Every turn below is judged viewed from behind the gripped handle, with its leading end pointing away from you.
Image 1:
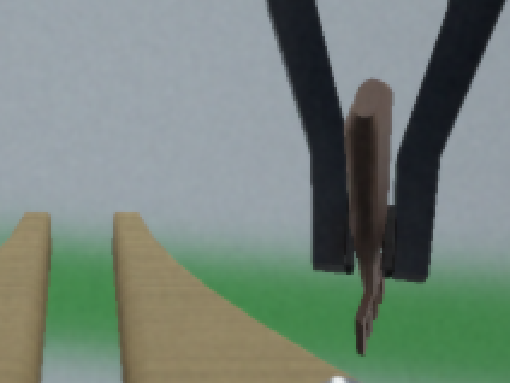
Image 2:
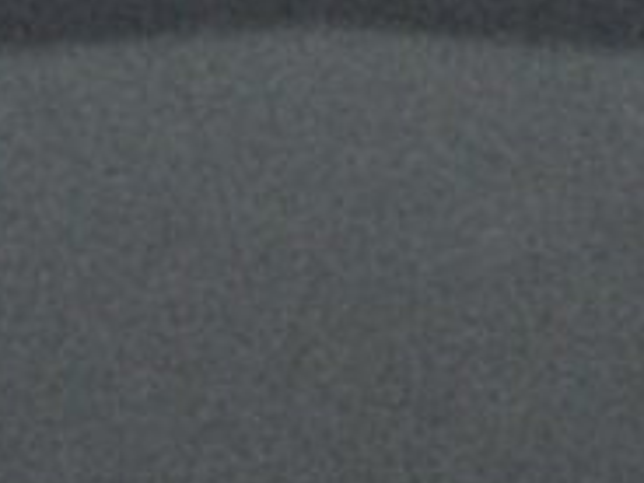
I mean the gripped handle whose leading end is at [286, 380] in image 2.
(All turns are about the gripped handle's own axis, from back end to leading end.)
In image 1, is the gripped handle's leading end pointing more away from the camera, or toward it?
Toward

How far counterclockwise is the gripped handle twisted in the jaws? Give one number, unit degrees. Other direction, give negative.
15

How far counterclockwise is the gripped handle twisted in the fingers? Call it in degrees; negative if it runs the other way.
15
